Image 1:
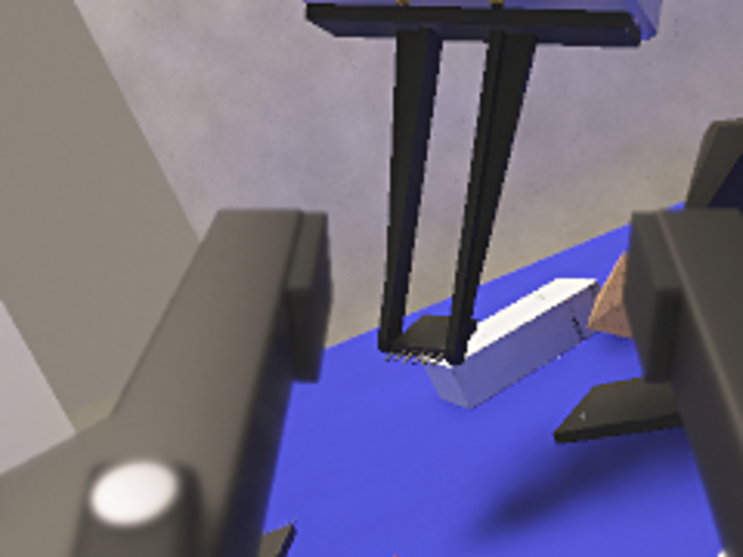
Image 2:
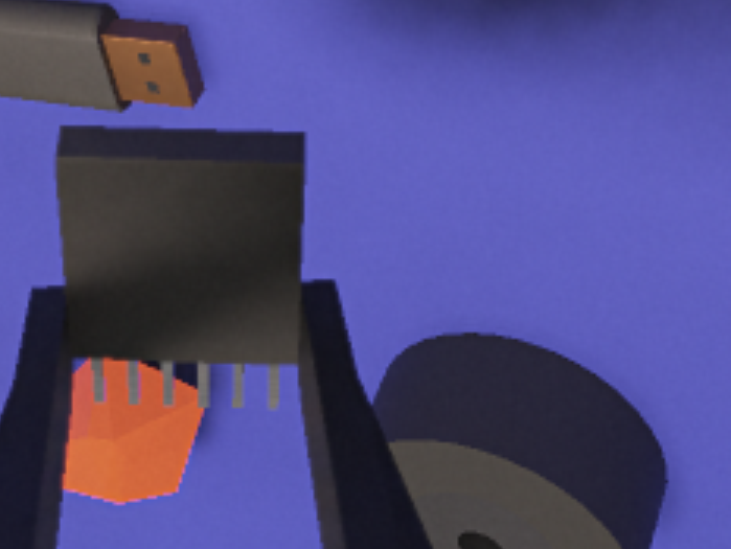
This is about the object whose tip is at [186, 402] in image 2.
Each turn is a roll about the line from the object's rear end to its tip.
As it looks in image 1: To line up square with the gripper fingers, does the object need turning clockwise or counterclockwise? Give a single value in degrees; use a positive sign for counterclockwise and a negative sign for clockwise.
-4
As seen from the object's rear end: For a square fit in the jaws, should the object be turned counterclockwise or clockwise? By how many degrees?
Counterclockwise, 4°
